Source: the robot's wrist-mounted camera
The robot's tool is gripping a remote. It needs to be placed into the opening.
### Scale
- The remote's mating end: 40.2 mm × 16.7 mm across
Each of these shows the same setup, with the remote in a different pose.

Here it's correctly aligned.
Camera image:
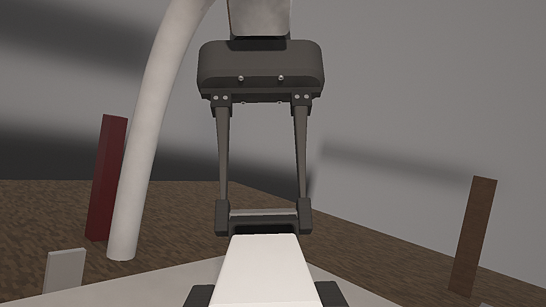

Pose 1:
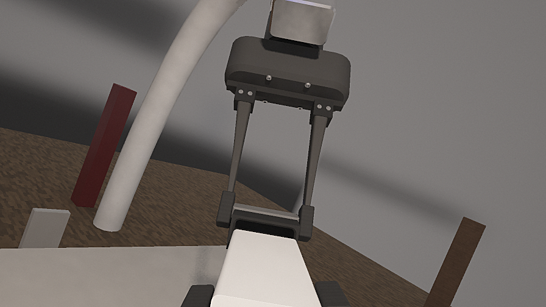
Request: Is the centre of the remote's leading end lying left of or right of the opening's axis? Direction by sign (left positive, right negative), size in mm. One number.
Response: +0.2
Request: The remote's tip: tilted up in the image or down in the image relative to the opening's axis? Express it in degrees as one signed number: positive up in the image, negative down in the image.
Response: 0
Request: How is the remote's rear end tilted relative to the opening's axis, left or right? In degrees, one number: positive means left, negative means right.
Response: 0
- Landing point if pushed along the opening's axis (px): [262, 237]
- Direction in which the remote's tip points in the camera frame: [-0.04, -0.02, 1.00]
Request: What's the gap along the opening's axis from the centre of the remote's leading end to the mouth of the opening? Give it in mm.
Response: Hard to tell when looking along the axis: about 14 to 40 mm. A look from the side would help.

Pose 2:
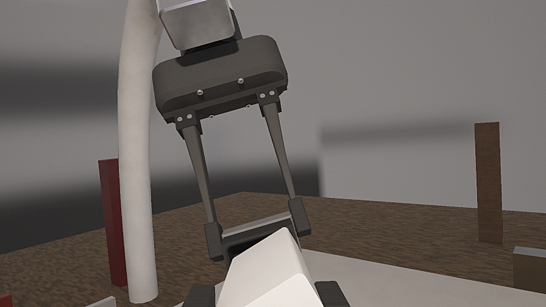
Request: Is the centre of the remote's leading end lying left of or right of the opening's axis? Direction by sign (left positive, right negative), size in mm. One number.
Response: -2.2
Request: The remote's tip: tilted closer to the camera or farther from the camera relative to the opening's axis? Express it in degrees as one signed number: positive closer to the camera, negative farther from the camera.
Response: -3
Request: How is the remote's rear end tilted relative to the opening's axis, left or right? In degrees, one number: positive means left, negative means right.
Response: 0
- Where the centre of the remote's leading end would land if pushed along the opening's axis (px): [265, 252]
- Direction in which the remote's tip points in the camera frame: [-0.02, 0.04, 1.00]
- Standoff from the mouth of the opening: 4.4 mm

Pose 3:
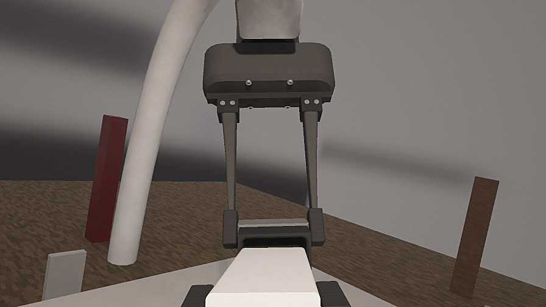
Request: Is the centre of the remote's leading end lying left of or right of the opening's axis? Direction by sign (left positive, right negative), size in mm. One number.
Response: +1.8
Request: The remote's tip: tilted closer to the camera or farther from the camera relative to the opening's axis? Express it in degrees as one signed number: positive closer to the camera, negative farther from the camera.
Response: -7
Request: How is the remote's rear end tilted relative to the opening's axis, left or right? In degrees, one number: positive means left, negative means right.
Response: +3
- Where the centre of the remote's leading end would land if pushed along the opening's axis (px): [272, 256]
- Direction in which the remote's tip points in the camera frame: [0.04, 0.10, 0.99]
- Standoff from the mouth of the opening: 9.8 mm

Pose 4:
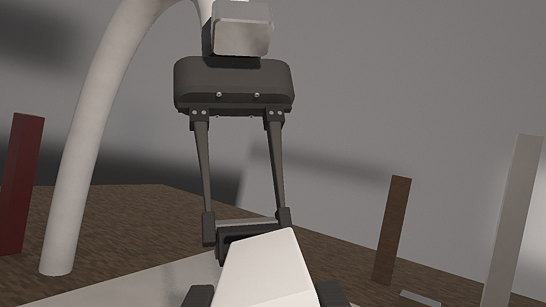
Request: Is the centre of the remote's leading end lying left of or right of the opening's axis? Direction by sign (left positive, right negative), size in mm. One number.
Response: -0.3
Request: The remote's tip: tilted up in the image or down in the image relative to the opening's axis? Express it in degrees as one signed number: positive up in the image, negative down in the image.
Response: 0
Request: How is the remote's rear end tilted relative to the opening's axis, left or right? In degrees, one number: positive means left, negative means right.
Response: +11
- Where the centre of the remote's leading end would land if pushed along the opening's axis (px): [252, 232]
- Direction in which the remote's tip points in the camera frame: [-0.03, -0.02, 1.00]
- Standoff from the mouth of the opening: 40.8 mm

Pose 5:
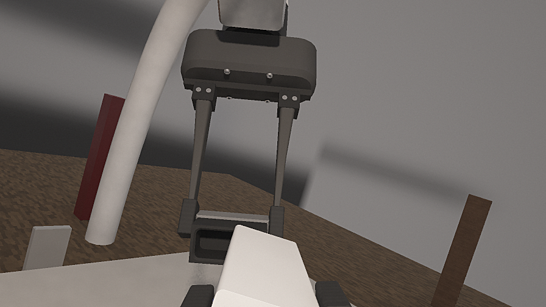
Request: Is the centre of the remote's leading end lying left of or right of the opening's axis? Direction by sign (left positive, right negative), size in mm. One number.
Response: -21.5
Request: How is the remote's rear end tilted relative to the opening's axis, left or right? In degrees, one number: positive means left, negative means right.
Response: -1
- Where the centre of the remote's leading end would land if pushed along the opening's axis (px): [263, 244]
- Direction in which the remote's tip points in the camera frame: [-0.04, -0.03, 1.00]
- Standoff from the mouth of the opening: 4.3 mm

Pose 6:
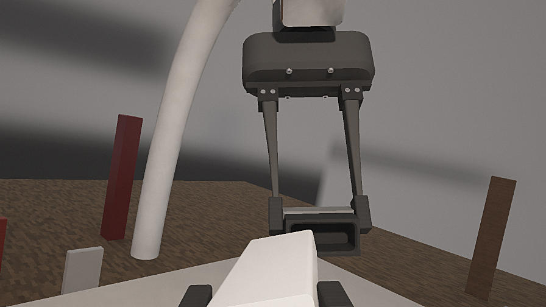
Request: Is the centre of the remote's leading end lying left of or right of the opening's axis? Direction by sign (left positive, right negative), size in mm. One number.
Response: +26.1
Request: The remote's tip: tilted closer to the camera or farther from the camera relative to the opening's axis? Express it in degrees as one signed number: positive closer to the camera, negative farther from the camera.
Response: -2
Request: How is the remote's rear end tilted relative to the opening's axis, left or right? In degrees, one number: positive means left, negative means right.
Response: +6
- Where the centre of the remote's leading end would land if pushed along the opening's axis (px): [282, 243]
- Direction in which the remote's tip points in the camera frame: [0.11, -0.01, 0.99]
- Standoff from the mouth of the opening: 9.1 mm

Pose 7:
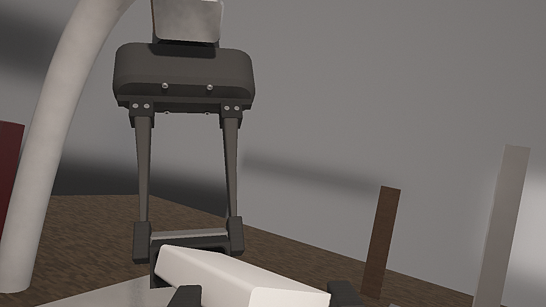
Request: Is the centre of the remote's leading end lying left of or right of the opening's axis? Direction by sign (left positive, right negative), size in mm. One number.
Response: +0.2
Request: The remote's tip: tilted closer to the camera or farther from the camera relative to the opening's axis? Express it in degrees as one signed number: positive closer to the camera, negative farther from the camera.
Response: -1
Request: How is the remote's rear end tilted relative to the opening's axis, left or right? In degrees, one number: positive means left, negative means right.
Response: -21
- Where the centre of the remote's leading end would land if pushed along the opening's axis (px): [190, 259]
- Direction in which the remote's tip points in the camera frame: [-0.58, 0.06, 0.82]
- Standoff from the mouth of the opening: 9.1 mm
